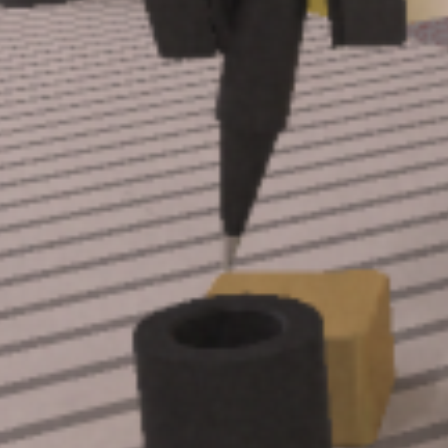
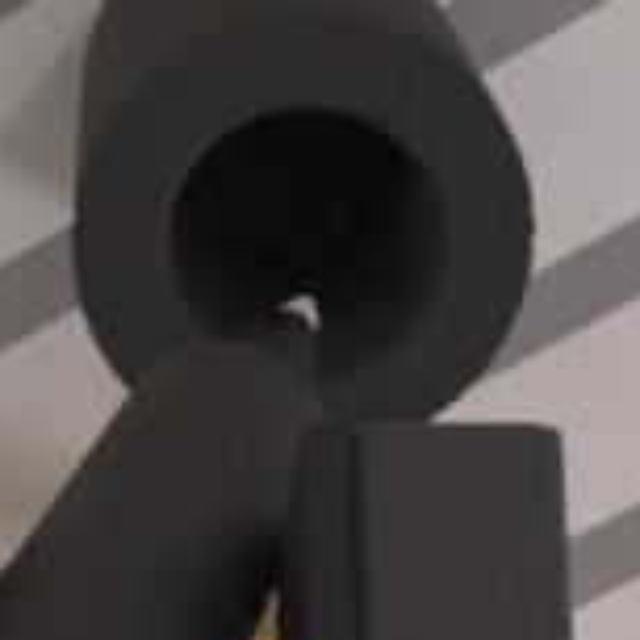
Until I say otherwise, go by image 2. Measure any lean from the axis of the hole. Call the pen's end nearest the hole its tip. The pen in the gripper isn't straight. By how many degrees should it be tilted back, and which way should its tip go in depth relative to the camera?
4°, tip toward the camera
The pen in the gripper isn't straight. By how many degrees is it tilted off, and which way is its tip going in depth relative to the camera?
4°, tip away from the camera
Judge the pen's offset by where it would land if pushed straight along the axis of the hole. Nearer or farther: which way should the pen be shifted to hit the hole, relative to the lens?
Nearer
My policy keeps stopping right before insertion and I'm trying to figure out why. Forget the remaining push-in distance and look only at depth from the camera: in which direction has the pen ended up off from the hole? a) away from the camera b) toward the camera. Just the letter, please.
a
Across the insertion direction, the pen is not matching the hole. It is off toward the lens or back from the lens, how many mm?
Back from the lens, 0.8 mm.
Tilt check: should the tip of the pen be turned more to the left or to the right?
left
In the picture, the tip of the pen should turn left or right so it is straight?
left
